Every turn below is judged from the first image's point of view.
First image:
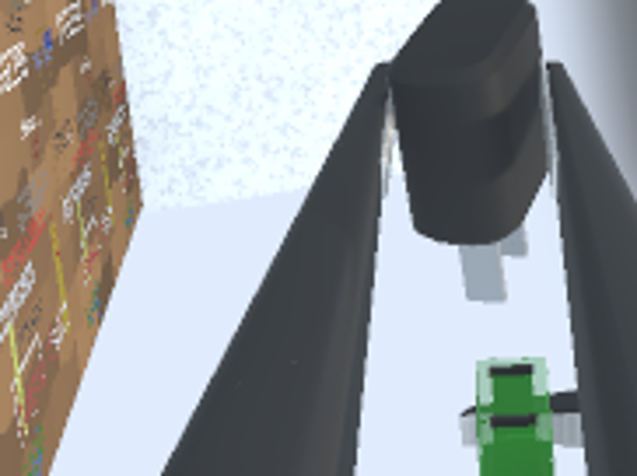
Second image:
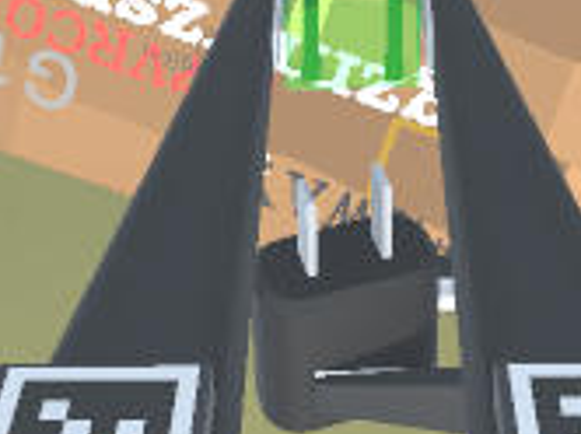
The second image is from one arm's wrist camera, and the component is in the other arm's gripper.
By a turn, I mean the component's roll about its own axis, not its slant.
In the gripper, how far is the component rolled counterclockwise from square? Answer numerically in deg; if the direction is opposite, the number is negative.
-18
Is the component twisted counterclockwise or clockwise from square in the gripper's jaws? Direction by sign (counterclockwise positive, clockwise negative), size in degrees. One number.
-18
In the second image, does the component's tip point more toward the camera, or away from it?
Toward
